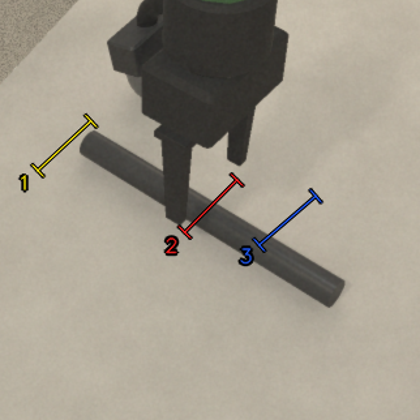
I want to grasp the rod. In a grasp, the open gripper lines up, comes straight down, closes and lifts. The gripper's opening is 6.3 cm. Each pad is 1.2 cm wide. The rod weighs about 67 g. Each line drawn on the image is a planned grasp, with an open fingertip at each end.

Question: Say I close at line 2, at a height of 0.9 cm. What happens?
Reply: It's held firmly, and lifts cleanly.
